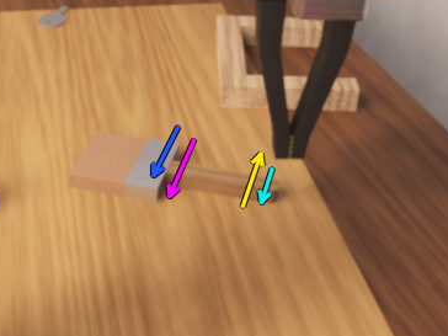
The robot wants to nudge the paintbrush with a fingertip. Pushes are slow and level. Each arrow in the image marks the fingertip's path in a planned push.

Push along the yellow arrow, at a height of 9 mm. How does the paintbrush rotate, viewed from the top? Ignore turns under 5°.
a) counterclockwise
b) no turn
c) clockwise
a

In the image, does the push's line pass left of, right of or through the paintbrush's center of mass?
Right of it

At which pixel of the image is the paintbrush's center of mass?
(155, 170)

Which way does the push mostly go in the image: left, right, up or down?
up

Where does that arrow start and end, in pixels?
From (242, 206) to (260, 154)
